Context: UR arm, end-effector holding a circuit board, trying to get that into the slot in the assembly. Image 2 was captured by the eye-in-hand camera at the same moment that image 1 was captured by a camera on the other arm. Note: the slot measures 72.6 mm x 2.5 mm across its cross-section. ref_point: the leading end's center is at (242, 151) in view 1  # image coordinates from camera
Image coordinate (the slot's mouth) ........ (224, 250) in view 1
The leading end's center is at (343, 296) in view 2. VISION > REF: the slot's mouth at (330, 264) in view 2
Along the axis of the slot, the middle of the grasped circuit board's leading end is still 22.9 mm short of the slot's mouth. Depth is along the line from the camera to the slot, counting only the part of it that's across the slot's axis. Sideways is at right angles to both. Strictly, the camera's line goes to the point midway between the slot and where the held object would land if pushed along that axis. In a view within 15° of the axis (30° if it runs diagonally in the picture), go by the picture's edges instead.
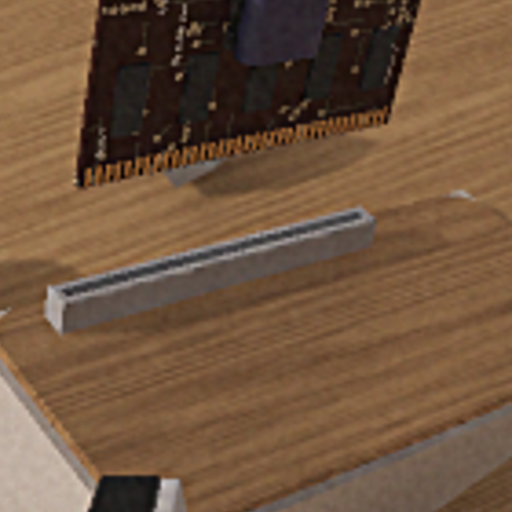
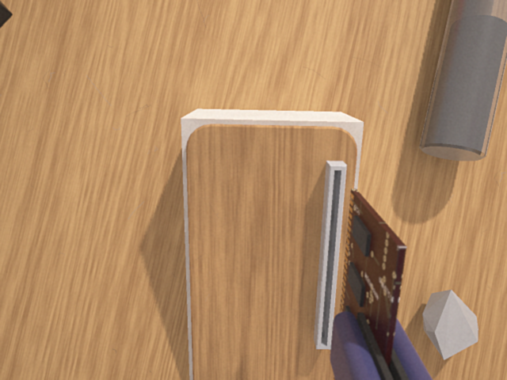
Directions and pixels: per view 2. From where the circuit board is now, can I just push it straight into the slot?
Yes. It's lined up and straight, so guide it straight in.
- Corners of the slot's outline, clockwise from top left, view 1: (63, 288), (357, 211), (364, 217), (70, 296)
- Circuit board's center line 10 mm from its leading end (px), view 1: (252, 105)
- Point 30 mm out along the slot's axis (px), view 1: (251, 118)
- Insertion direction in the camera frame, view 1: [-0.25, 0.79, 0.55]
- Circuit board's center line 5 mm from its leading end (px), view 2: (346, 305)
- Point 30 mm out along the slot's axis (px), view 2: (348, 310)
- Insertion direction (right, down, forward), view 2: [0.00, -0.28, 0.96]
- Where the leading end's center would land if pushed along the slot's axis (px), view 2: (330, 263)
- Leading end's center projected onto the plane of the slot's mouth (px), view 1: (222, 250)
